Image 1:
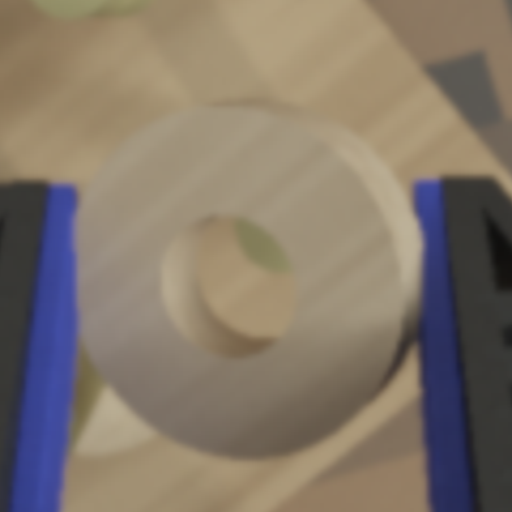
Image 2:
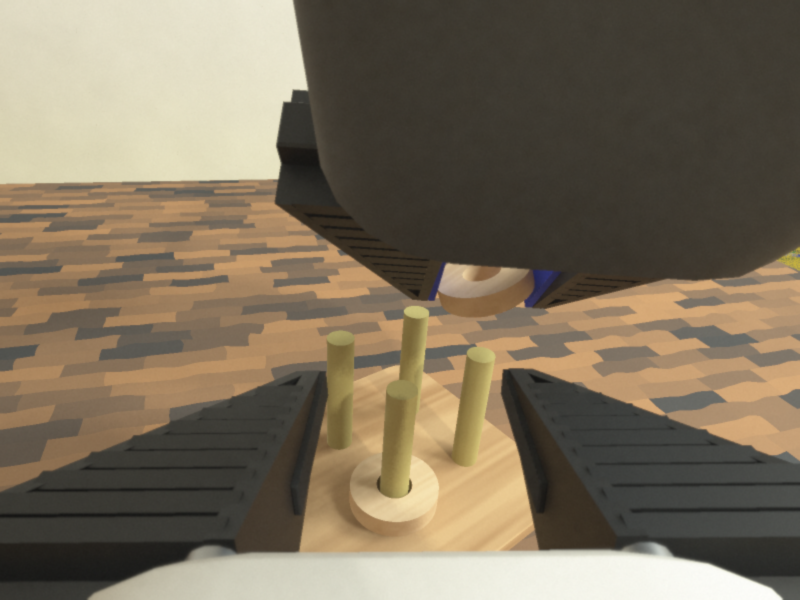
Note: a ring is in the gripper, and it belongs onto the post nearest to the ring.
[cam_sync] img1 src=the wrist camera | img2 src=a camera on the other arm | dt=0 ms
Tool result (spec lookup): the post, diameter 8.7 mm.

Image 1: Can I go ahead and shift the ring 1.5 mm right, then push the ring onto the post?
Not yet. Tilt the ring's rear end 20° right, pivoting on its leading end. Then make that move, and push it straight on.
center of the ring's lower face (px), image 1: [260, 270]
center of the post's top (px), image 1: [282, 227]
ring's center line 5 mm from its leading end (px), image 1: [235, 283]
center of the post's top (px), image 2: [481, 354]
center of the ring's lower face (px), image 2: [486, 290]
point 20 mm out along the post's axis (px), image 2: [490, 296]
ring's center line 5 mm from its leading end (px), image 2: [482, 275]
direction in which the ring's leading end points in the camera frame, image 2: [0.29, 0.83, 0.47]
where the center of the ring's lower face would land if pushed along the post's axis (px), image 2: [476, 354]
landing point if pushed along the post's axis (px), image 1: [266, 229]
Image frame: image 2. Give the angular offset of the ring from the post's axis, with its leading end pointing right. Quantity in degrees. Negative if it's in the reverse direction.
19
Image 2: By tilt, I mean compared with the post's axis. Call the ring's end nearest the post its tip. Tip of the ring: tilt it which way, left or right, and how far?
19° to the left
